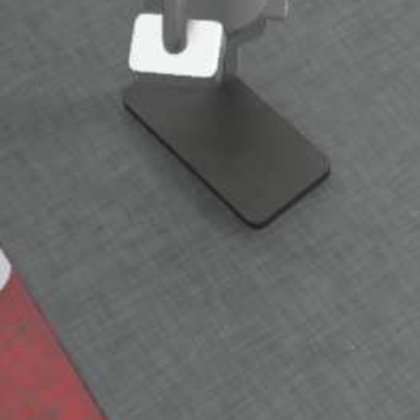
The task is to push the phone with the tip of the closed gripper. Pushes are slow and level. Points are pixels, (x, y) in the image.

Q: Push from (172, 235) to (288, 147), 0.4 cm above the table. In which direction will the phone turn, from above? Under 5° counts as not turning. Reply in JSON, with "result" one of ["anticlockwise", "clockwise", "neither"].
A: {"result": "anticlockwise"}
